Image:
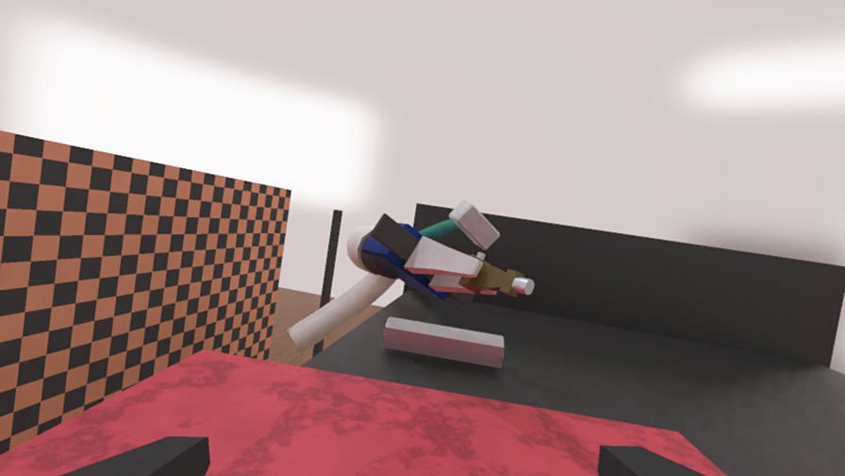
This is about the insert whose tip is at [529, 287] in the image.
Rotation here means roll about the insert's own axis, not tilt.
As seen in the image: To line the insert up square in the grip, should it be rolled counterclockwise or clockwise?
Clockwise
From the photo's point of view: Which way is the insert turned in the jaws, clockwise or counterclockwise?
Counterclockwise
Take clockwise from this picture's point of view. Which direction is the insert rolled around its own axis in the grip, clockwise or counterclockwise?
Counterclockwise
